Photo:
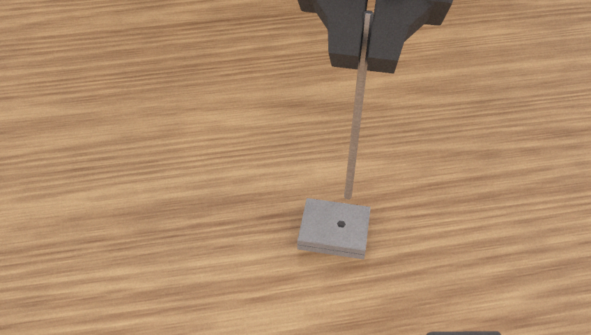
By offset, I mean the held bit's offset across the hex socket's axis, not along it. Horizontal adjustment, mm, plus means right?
-2 mm

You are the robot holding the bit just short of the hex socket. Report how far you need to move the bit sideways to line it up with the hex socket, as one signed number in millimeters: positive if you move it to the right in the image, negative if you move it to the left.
-2 mm

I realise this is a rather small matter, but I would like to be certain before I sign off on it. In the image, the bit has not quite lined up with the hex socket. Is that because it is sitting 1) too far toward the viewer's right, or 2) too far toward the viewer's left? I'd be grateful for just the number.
1

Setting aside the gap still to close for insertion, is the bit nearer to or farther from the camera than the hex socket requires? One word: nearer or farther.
nearer

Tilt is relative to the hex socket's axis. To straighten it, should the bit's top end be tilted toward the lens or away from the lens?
Toward the lens, 9.5 degrees.

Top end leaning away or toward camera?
away

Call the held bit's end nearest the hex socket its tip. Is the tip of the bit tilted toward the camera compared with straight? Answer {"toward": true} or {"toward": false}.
{"toward": true}
